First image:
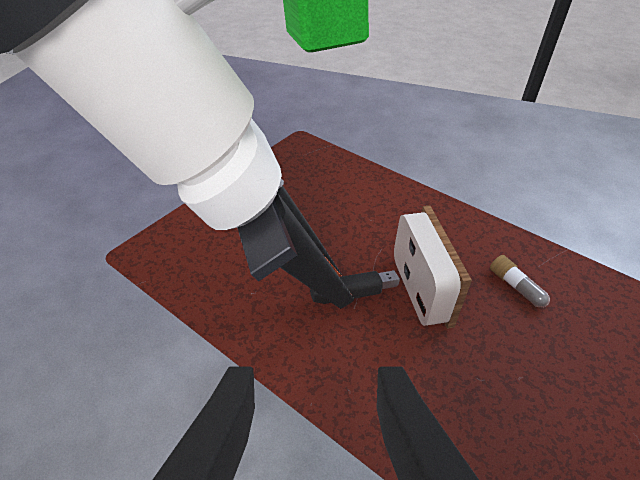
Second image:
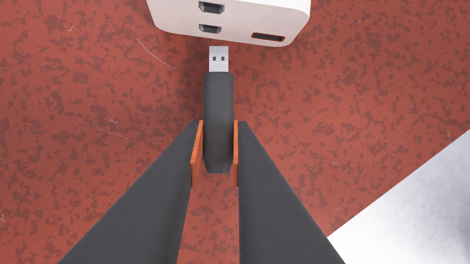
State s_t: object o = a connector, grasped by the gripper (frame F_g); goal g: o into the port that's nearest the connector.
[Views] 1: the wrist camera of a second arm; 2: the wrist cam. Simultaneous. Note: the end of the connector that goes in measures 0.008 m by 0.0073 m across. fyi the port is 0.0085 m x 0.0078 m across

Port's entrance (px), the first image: [406, 271]
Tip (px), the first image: [396, 279]
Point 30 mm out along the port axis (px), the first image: [359, 278]
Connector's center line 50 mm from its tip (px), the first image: [318, 292]
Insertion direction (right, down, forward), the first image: [0.98, -0.13, 0.14]
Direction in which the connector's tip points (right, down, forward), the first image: [0.95, -0.14, 0.26]
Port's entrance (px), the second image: [210, 29]
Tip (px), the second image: [219, 49]
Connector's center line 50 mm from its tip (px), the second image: [218, 164]
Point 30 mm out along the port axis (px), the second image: [202, 96]
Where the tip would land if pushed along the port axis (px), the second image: [221, 30]
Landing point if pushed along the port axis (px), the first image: [409, 277]
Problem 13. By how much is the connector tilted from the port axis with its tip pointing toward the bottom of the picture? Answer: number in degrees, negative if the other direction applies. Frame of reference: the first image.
-2
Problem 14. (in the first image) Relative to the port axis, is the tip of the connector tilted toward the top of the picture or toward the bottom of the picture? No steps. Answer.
Up
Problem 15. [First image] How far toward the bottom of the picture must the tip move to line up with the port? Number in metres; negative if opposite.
-0.0036
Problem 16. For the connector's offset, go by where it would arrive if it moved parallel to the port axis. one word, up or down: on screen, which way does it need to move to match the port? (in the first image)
up
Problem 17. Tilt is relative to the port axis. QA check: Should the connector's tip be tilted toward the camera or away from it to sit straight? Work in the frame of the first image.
The tip should be tilted 7° toward the camera.
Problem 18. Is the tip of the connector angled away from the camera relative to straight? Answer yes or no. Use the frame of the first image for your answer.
yes
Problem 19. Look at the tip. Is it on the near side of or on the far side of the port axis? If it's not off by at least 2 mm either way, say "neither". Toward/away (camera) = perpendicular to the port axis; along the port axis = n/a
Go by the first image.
Near side
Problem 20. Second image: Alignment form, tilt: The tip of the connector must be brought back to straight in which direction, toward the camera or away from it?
The tip must be brought back 4° toward the camera.
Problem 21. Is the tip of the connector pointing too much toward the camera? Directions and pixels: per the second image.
No
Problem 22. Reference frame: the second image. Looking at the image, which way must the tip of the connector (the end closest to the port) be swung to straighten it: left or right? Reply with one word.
right
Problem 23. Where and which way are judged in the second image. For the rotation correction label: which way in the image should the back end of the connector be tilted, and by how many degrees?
Left, 6°
